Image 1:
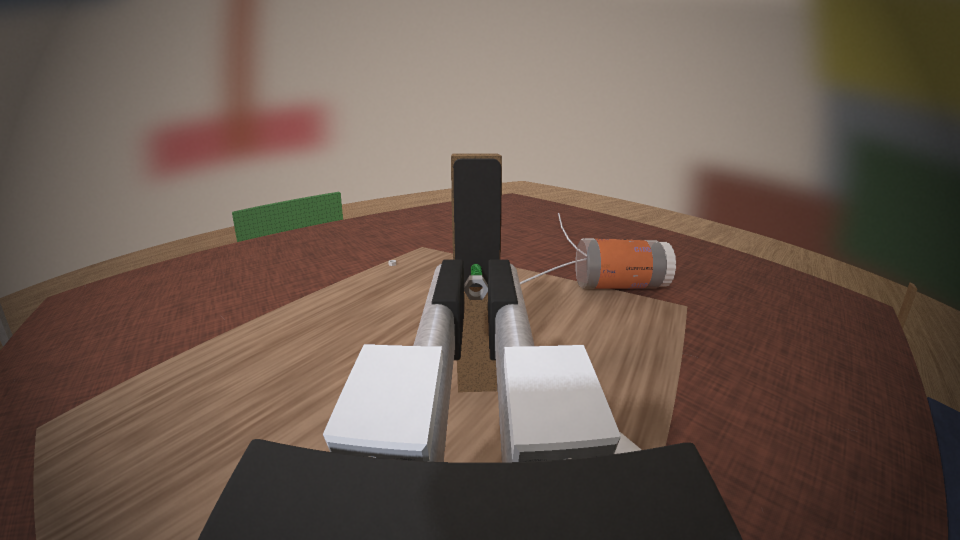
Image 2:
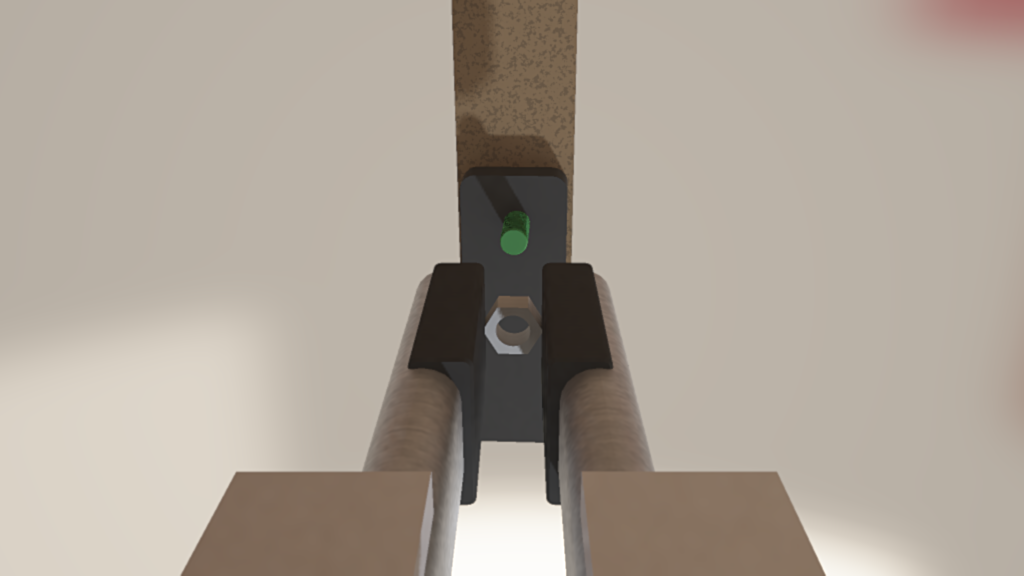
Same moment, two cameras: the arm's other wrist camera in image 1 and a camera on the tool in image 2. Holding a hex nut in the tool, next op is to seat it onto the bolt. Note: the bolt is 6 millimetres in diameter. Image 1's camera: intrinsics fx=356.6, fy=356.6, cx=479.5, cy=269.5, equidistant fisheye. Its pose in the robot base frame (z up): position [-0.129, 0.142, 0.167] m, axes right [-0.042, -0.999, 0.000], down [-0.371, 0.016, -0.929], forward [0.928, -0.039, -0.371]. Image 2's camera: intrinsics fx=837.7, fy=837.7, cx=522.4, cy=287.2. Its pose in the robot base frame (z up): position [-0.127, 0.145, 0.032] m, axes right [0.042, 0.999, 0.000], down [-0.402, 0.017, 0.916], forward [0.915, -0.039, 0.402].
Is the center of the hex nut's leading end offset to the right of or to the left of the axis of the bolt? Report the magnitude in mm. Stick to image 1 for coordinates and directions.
left, 1 mm
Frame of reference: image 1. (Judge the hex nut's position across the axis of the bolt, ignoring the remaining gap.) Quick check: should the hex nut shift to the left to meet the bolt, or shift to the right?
It should shift to the right.
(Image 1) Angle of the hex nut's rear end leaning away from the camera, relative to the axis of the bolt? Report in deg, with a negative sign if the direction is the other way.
-1
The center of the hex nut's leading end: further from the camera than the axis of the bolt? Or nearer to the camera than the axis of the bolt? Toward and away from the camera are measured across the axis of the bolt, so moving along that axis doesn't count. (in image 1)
nearer
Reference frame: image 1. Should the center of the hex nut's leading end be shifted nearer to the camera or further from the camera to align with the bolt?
further
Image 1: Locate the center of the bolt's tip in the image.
(476, 277)
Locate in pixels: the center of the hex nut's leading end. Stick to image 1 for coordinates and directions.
(475, 285)
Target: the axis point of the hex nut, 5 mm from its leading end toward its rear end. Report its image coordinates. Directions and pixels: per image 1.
(476, 289)
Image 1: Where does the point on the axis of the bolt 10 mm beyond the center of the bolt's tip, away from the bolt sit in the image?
(477, 285)
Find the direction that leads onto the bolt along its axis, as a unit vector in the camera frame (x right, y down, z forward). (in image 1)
[-0.05, -0.37, 0.93]
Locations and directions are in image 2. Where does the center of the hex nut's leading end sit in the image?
(514, 318)
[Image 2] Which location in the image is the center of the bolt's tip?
(513, 242)
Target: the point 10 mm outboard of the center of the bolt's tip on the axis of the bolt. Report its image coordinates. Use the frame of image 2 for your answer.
(510, 259)
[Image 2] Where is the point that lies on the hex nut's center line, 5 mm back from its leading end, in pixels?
(512, 330)
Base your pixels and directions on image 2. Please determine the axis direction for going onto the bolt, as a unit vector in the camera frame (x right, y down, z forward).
[0.05, -0.40, 0.91]
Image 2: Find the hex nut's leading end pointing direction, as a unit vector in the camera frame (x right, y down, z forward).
[0.03, -0.42, 0.91]
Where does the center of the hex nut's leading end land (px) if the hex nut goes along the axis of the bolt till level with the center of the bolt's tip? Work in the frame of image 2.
(520, 270)
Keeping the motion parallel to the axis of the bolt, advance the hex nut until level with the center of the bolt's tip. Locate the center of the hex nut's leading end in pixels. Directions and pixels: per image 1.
(474, 266)
